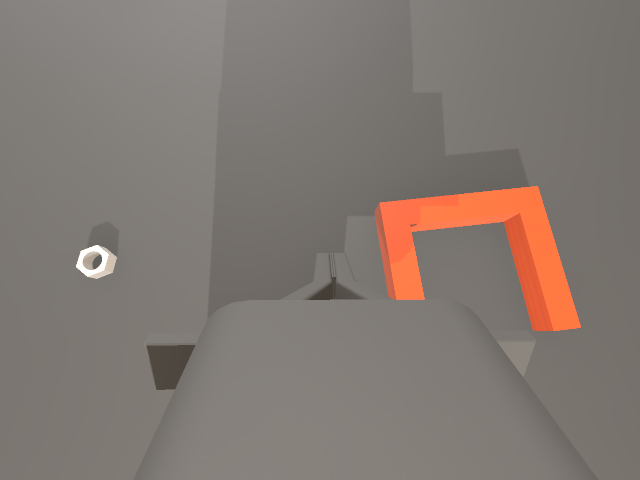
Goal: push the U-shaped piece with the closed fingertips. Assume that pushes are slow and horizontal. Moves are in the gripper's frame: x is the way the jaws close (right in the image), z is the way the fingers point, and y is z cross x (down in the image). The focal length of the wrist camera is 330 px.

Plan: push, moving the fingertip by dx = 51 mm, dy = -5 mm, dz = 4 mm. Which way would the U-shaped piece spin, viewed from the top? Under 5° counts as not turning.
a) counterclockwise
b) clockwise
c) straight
c

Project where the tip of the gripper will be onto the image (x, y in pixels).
(420, 253)

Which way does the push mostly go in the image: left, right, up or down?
right

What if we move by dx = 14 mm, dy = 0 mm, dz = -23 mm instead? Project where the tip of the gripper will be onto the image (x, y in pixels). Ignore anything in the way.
(361, 287)

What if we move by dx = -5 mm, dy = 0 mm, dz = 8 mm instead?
(321, 259)

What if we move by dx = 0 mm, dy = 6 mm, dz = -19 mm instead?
(332, 292)
